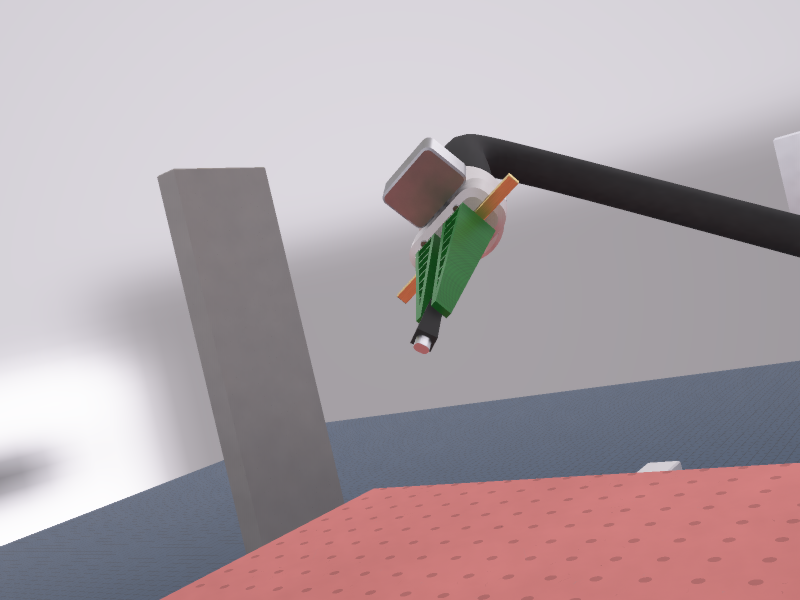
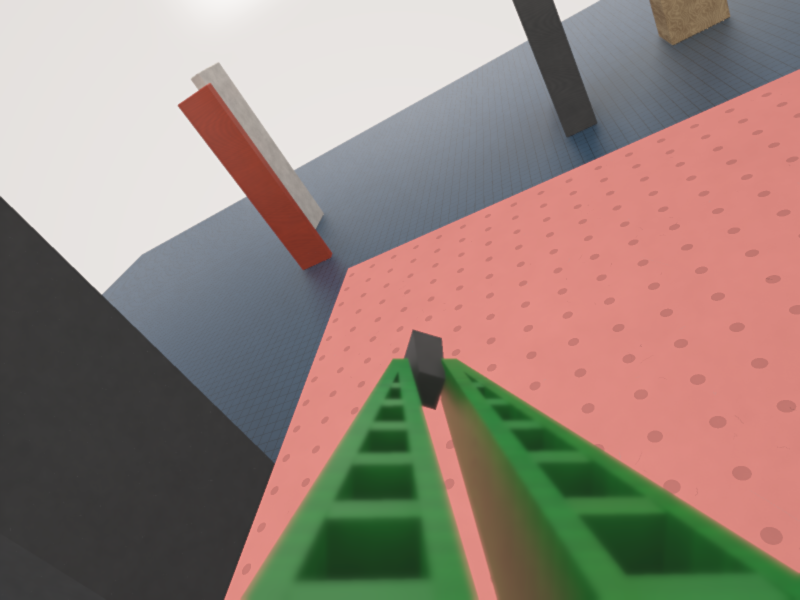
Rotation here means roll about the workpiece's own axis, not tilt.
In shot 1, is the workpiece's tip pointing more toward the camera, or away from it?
toward

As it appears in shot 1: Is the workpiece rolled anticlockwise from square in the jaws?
yes

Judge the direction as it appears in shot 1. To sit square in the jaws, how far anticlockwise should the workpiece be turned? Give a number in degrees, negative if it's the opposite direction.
-16
